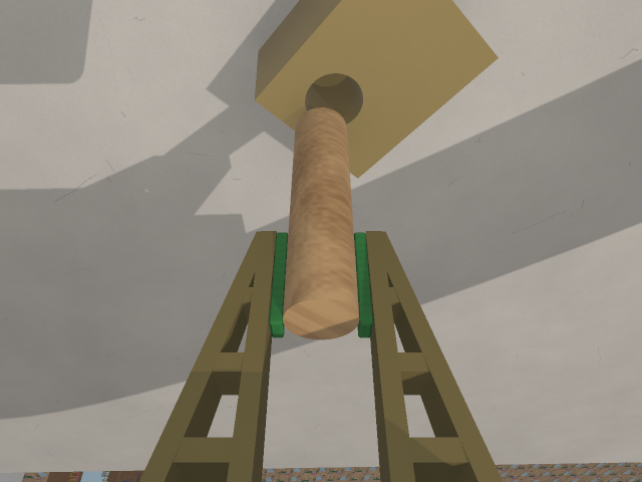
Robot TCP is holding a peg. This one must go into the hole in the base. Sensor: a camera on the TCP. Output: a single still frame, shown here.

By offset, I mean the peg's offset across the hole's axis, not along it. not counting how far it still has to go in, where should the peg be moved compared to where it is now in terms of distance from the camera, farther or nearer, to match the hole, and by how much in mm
nearer, 5.9 mm

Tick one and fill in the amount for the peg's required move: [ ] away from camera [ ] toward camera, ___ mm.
Toward camera, 5.9 mm

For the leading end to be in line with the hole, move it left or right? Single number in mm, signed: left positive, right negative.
-4.6

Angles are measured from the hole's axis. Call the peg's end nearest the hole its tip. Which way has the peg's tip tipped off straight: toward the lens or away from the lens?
Toward the lens, by 3.0°.

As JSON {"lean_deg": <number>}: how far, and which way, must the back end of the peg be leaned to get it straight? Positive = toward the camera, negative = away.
{"lean_deg": 3.0}

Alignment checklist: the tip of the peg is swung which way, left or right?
right

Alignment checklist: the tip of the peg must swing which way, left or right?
left
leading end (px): [321, 130]
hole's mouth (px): [334, 101]
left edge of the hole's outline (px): [305, 106]
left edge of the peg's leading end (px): [295, 133]
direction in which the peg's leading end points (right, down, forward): [0.00, -0.75, 0.66]
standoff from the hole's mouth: 3.3 mm
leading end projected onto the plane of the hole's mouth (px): [320, 123]
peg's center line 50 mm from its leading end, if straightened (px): [338, 270]
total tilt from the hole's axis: 5.3°
